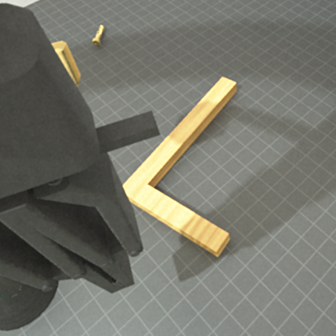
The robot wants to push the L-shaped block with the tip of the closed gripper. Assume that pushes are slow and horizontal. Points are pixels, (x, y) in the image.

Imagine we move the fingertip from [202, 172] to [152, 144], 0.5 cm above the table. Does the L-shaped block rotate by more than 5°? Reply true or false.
false
